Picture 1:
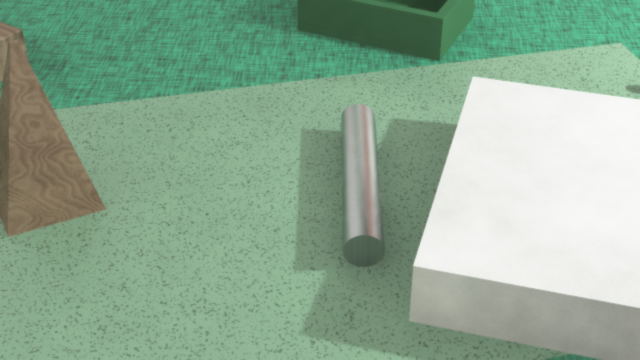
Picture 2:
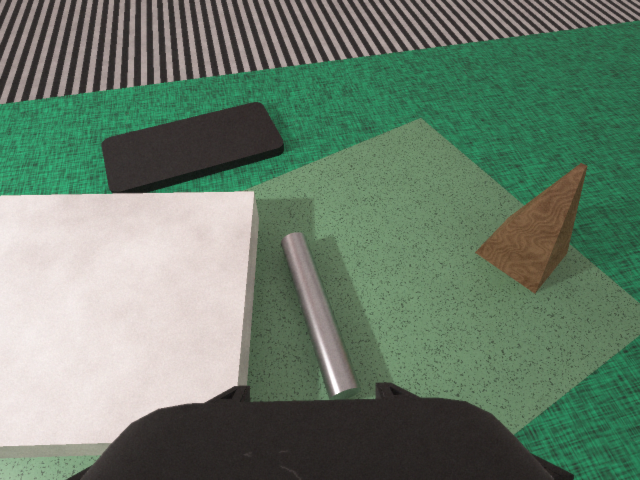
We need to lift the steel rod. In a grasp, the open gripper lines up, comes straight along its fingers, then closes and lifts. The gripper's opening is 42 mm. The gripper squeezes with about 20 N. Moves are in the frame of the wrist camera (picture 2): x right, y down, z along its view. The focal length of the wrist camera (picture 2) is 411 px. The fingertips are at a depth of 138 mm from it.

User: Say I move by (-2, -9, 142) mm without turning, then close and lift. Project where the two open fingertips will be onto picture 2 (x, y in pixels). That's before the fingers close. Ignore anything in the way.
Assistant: (282, 305) and (344, 304)

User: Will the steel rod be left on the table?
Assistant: No.

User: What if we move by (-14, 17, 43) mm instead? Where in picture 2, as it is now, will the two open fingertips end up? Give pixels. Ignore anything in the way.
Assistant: (235, 400) and (330, 397)

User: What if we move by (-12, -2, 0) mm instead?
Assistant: (213, 394) and (339, 391)

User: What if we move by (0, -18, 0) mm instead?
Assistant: (250, 343) and (375, 341)

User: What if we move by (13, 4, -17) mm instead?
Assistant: (284, 436) and (426, 432)

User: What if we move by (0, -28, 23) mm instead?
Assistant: (260, 303) and (367, 301)

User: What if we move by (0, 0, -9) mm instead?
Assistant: (245, 410) and (379, 407)

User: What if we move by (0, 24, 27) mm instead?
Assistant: (261, 431) and (366, 428)
